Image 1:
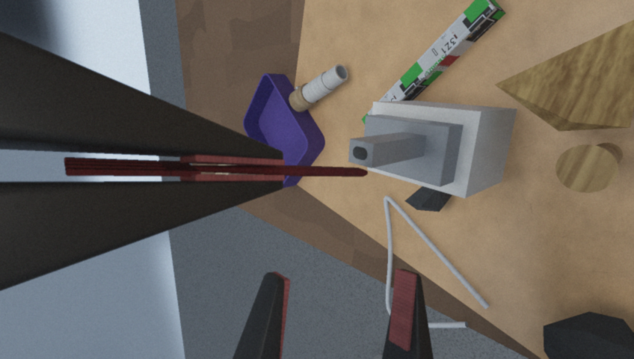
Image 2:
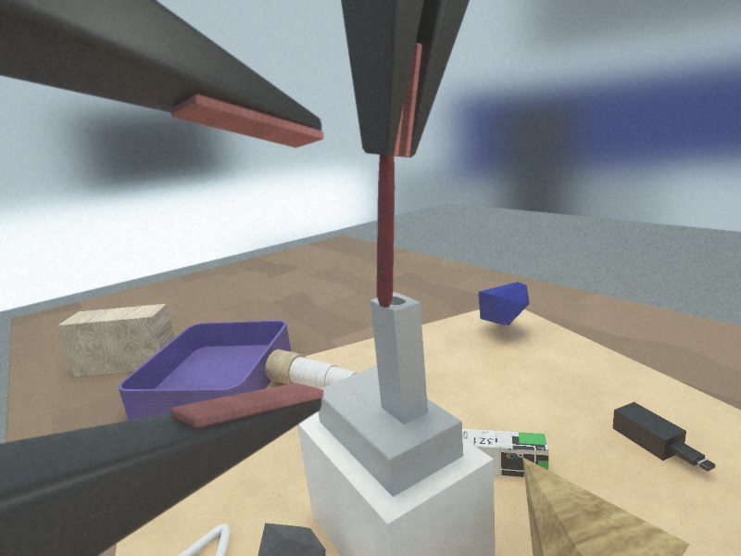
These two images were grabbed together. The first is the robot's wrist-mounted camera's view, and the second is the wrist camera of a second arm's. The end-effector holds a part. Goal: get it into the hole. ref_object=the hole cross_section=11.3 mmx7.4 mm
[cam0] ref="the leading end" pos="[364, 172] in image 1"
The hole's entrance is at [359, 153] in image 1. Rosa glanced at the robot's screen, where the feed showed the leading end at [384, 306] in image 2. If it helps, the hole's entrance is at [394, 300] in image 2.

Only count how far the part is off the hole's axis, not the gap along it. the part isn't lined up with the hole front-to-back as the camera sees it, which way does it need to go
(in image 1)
back, away from the camera
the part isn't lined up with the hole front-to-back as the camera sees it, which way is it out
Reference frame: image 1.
forward, toward the camera
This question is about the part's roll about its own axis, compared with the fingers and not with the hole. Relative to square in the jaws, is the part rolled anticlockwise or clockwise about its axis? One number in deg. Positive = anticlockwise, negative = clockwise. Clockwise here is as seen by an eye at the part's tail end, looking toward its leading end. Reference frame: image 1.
-14
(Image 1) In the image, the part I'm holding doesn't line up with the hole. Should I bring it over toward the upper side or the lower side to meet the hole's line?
upper
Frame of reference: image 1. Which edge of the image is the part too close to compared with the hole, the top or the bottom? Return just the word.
bottom
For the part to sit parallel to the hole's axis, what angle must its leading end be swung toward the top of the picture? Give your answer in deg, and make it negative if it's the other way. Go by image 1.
10
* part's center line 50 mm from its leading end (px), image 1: [292, 170]
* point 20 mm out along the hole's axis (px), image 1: [335, 157]
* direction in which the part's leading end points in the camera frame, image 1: [0.77, 0.00, 0.64]
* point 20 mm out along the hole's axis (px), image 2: [390, 256]
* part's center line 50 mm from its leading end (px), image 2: [386, 182]
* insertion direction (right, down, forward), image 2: [0.10, 0.95, 0.31]
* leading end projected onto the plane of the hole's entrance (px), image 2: [384, 310]
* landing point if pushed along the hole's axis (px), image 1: [367, 171]
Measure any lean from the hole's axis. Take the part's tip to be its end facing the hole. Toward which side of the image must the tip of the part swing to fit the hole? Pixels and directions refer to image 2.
Right
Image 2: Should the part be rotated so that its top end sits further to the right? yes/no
no
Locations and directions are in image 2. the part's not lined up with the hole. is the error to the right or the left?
to the left
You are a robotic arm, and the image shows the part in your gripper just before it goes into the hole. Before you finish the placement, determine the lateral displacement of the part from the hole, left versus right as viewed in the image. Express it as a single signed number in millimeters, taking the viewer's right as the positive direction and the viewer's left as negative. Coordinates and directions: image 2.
-5 mm
